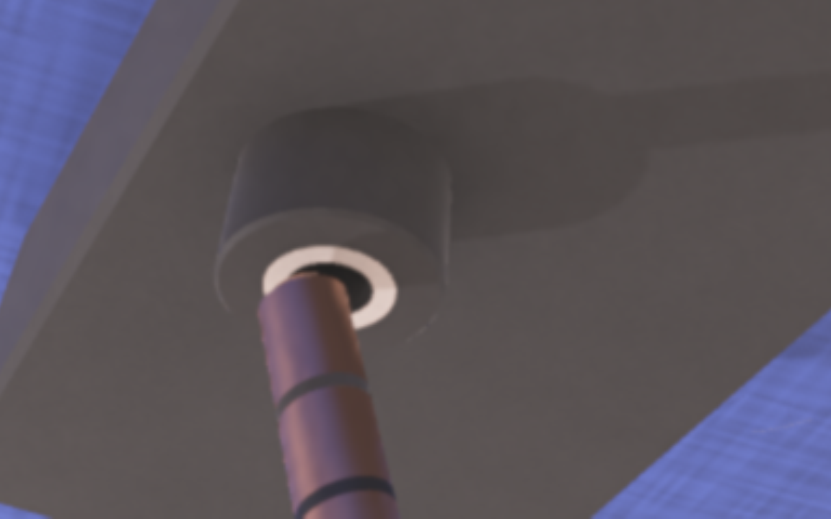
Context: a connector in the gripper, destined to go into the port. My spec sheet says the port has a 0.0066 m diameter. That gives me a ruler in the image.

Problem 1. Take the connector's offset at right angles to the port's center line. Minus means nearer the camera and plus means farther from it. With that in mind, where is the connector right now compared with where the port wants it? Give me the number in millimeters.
-2 mm
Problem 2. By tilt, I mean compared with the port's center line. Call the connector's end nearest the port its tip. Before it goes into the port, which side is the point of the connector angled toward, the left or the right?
It's angled toward the left.
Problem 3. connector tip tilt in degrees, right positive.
-17
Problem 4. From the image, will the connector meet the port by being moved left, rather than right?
No
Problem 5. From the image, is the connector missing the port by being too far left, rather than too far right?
Yes
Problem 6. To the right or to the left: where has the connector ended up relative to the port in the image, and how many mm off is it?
To the left, 2 mm
